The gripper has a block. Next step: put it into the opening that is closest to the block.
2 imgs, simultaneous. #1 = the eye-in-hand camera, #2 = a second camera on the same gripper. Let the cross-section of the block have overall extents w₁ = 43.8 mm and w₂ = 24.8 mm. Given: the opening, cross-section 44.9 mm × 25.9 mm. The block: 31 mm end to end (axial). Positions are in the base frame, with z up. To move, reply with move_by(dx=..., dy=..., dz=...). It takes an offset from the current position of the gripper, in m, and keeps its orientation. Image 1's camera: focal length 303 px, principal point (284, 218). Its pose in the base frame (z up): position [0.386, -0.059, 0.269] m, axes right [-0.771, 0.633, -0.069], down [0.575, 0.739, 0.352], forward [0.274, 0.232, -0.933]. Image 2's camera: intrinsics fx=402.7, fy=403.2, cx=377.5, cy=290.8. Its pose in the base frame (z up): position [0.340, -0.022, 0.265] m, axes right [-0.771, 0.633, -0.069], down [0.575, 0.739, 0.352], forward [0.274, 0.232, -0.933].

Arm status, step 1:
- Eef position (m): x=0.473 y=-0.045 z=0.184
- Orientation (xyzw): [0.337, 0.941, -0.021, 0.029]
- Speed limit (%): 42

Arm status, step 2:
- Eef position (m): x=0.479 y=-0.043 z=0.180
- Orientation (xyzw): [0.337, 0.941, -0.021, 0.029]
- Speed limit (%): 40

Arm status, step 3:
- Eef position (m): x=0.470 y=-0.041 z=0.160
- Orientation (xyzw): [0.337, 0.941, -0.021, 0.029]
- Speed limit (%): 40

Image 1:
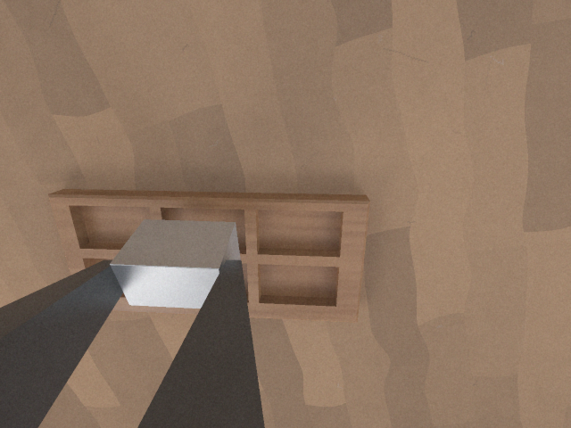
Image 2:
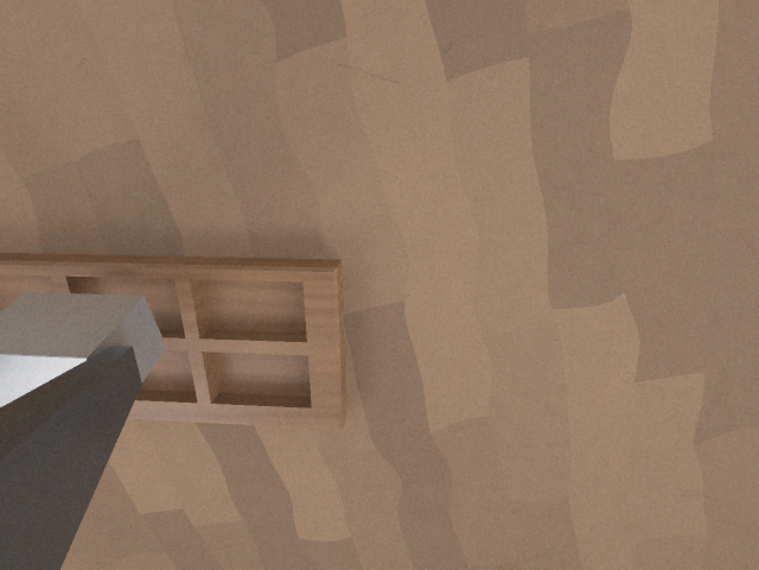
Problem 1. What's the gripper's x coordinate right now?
0.470 m
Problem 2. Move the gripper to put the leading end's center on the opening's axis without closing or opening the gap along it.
move_by(dx=0.001, dy=0.001, dz=0.000)
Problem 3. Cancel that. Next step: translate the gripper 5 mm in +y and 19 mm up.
move_by(dx=0.000, dy=0.005, dz=0.019)
